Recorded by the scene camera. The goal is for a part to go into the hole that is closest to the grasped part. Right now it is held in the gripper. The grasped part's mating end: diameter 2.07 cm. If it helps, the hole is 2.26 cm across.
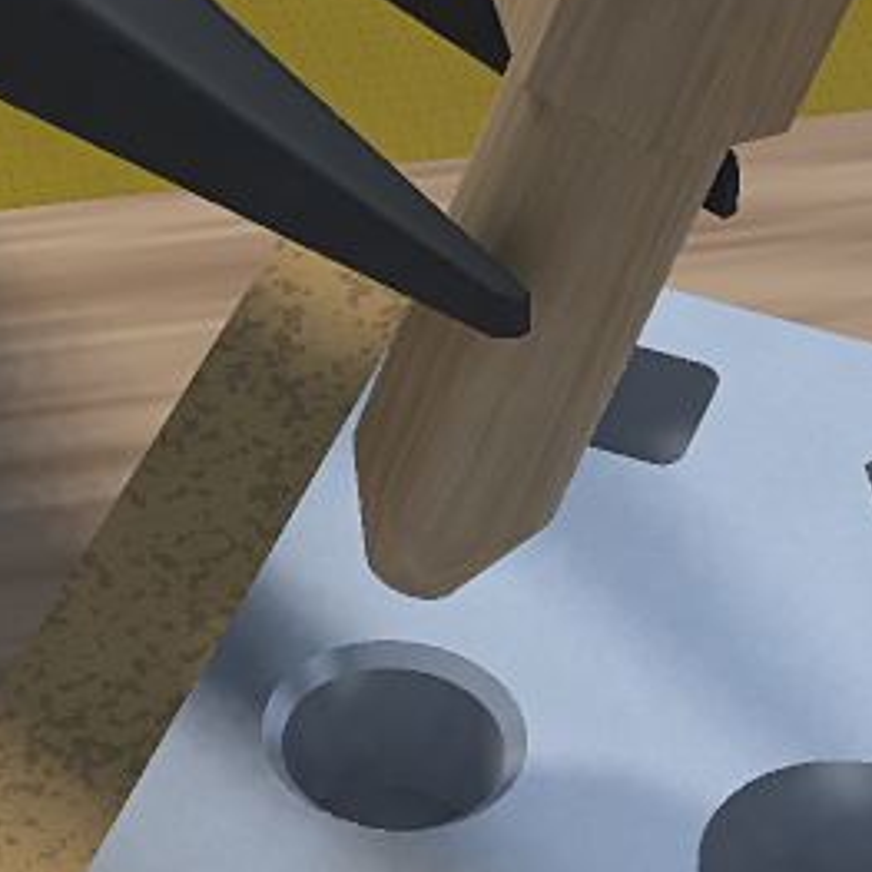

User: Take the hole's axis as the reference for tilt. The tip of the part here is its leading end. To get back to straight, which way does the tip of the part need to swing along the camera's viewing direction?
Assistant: Away from the camera
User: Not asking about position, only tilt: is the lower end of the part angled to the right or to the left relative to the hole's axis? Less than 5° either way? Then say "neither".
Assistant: Left
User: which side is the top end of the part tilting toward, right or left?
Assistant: right
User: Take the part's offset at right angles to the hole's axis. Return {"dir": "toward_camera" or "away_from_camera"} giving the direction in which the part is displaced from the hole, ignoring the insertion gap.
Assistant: {"dir": "away_from_camera"}
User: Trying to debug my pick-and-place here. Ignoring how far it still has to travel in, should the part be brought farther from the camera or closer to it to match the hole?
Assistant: Closer
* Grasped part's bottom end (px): (412, 566)
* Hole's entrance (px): (394, 734)
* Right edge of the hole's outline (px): (507, 743)
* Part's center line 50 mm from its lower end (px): (598, 149)
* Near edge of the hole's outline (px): (387, 816)
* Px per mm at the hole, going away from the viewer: 7.2
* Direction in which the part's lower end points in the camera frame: [-0.27, 0.69, 0.67]
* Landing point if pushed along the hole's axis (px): (399, 710)
